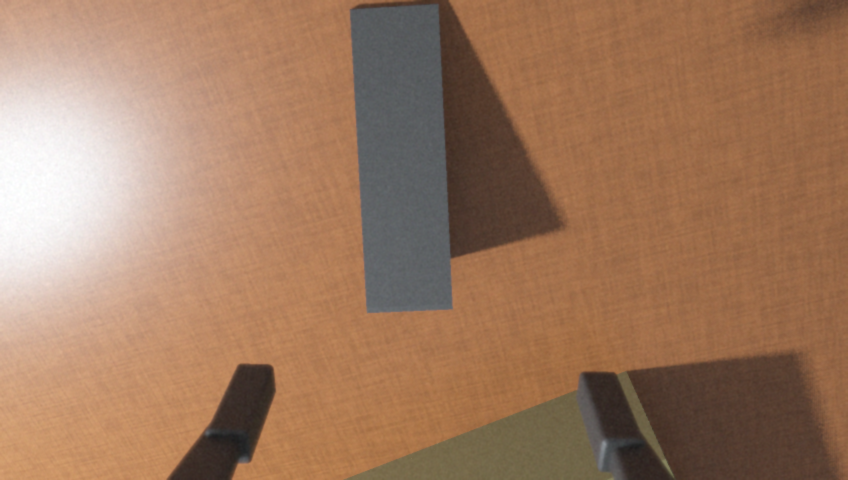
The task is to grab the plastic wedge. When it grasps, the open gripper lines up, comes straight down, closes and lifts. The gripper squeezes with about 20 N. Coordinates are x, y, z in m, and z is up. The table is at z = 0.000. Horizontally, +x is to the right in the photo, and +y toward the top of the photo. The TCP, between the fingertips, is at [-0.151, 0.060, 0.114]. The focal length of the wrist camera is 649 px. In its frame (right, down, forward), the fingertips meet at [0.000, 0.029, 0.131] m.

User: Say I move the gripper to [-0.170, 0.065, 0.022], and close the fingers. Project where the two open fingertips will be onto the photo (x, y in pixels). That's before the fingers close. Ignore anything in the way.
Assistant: [278, 193] and [464, 197]

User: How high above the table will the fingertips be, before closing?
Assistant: 0.022 m

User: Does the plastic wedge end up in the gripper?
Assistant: Yes.
